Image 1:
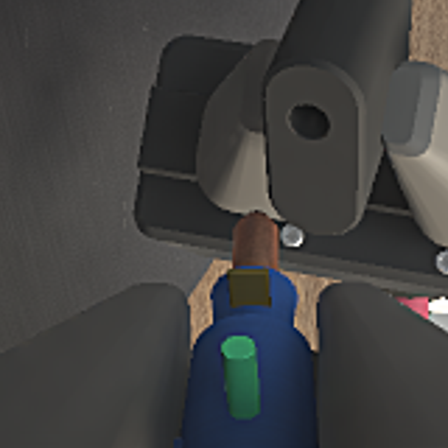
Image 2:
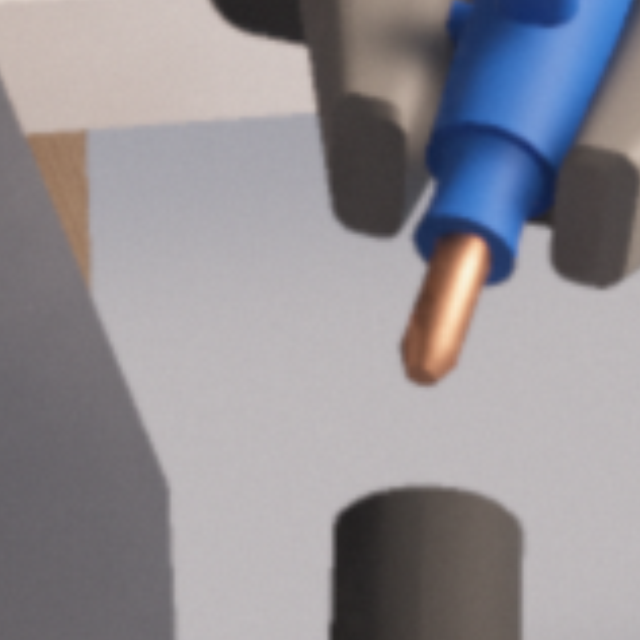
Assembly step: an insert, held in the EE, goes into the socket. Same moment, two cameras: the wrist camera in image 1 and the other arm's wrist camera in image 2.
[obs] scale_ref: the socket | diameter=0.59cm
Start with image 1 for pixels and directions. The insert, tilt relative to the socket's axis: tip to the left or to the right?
left
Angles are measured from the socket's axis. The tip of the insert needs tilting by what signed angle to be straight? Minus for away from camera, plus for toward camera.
+9°
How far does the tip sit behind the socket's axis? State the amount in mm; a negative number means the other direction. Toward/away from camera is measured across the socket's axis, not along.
0
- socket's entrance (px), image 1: (308, 122)
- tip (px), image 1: (256, 220)
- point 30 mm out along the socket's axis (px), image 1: (249, 272)
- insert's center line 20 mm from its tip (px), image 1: (253, 329)
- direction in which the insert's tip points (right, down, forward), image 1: [-0.05, -0.73, 0.69]
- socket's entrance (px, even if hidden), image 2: (431, 589)
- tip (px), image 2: (420, 377)
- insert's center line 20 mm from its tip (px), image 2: (478, 208)
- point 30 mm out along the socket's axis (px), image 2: (437, 292)
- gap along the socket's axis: 21 mm
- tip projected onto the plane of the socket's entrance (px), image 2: (416, 591)
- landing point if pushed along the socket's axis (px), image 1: (298, 117)
